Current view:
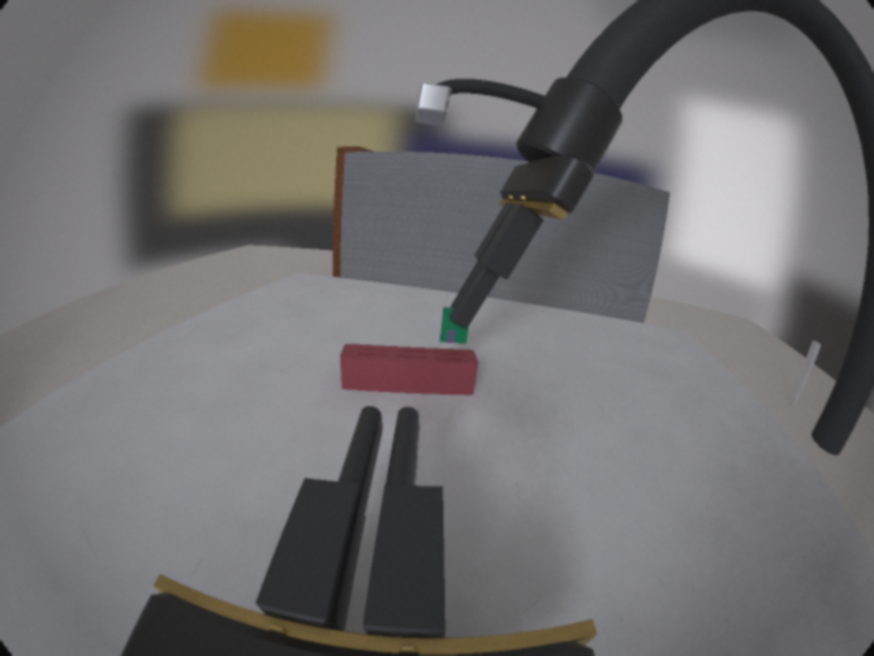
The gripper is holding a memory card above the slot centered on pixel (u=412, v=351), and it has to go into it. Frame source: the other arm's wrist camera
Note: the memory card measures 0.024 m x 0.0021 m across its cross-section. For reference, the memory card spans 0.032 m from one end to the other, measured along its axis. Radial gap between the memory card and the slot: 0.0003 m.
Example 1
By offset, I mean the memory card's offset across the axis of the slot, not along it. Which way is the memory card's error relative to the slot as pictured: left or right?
Right

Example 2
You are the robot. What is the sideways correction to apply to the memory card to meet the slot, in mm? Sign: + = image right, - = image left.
-33.6 mm

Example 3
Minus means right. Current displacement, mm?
-33.6 mm

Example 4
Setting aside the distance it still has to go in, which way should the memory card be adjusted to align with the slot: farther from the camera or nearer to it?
Nearer

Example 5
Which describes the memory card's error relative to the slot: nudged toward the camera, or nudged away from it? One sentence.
It's nudged away from the camera.

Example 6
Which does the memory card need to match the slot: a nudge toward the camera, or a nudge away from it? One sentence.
It needs a nudge toward the camera.
